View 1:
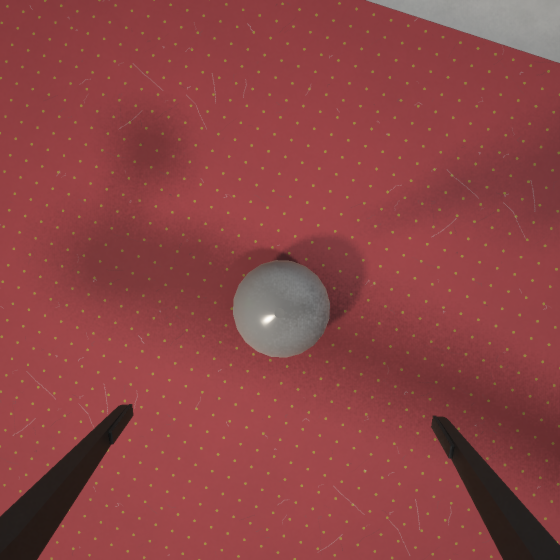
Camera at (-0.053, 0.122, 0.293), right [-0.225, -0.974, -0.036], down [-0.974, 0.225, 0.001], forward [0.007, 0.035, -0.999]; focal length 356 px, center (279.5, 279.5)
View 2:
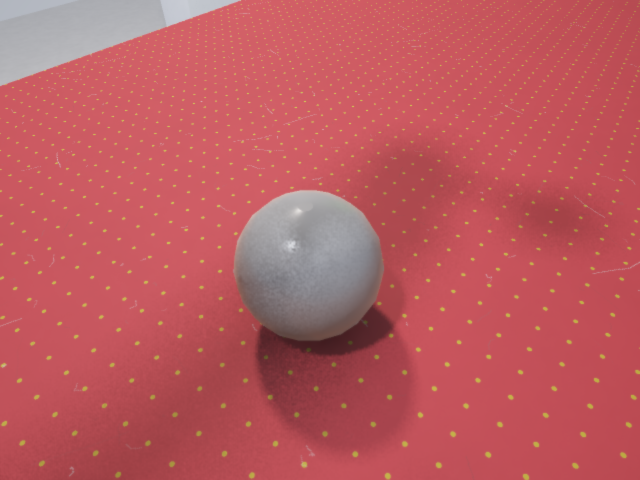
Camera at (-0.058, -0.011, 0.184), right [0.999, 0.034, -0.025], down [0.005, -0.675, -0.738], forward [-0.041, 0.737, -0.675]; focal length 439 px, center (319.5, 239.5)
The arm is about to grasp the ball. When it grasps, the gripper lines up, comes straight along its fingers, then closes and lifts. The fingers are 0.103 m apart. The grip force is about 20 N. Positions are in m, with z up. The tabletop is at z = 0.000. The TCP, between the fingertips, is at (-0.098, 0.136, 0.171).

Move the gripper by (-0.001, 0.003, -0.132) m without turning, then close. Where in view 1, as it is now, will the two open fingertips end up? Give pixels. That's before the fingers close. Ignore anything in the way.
(212, 345) and (355, 350)

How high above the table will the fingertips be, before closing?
0.038 m

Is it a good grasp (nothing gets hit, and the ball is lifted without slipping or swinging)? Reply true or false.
false
